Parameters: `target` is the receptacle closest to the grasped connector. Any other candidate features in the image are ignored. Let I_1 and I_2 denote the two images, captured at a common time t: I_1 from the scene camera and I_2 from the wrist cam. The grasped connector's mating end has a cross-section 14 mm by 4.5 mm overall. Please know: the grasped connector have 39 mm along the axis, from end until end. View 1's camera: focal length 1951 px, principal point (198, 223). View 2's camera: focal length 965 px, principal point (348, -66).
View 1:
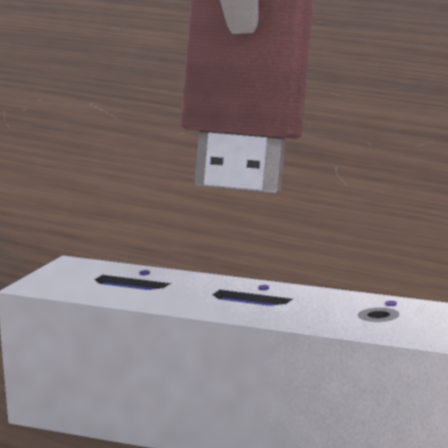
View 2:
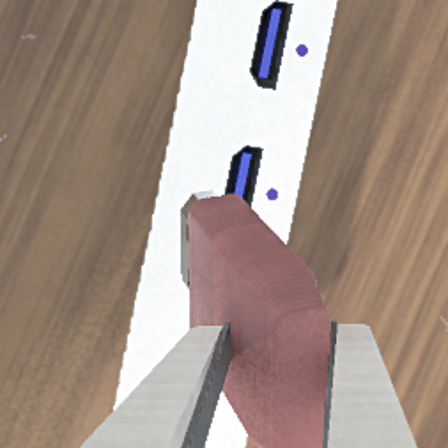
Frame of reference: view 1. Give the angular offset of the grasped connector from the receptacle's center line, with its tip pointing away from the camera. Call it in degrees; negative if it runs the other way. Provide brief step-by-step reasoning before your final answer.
If it were straight, the grasped connector would be seen about 74° from end-on
It's seen about 89° from end-on
Its rear end leans 89 - 74 = 15° further from the camera, so its tip points nearer to the camera
So: -15
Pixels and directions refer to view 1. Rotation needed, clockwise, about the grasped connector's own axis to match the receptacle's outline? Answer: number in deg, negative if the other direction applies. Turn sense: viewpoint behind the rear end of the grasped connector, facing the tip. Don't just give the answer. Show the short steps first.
Across its tip, its midline runs from (195, 185) to (277, 192)
Matched to the receptacle, that would run from (198, 185) to (274, 192)
So it's rolled about 13° anticlockwise
So: 13
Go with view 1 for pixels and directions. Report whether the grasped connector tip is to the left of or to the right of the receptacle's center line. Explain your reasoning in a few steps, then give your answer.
Tip at (236, 188), receptacle at (250, 298)
Gap along the axis ≈ 21.4 mm
Pushed straight in, it lands at (242, 311)
Its miss has a component of 8.5 px to the left
Scale that way ≈ 5.93 px/mm
Offset = 8.5 / 5.93 = 1.4 mm
So: left
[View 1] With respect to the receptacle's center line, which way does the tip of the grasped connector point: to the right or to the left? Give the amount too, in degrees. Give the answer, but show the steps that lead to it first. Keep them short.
Tip at (236, 188)
20 mm back along its center line: (246, 67)
If it were straight, that would be at (230, 69)
The difference has a component of 16.9 px to the right
At about 6.17 px/mm, that's 16.9 / 6.17 = 2.7 mm
Its rear end leans asin(2.7 / 20) = 8° that way, so its tip points to the left
So: 8° left
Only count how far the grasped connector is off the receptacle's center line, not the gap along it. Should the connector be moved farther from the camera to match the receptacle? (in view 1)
Yes
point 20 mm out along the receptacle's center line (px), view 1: (244, 185)
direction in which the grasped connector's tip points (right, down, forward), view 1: [-0.09, 1.00, 0.03]
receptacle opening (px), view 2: (240, 189)
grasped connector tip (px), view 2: (196, 240)
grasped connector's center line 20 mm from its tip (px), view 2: (243, 304)
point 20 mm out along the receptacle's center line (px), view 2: (244, 231)
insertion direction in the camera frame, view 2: [-0.14, -0.04, 0.99]
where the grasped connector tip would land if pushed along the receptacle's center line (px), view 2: (198, 193)
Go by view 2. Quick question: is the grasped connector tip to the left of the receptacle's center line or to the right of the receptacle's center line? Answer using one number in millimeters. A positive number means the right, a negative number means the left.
-6.7
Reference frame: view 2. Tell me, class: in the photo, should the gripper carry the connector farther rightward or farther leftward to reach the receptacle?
It should carry it farther rightward.
